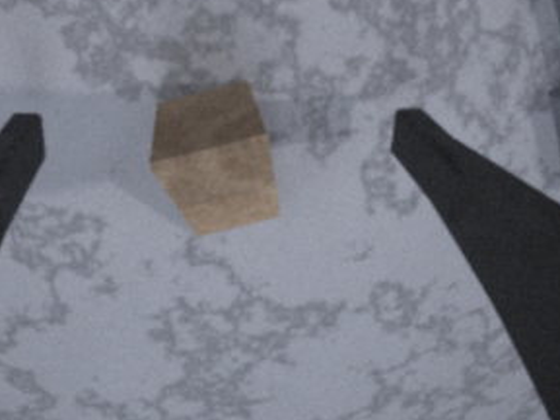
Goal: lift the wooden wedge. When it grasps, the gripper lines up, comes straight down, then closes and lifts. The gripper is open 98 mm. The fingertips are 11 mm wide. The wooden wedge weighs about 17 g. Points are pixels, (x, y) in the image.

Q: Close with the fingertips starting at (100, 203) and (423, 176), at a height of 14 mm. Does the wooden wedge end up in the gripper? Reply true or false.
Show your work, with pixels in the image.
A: Way in: clear.
The fingers overlap it by 10 mm from their tips.
Width at the pads: 30 mm
Once gripped, the pads press on it about 20° from head-on.
Weight: about 17 g
Center of mass: (218, 162), 11 mm horizontally from the middle of where it's gripped
The pads can hold that.
Answer: true
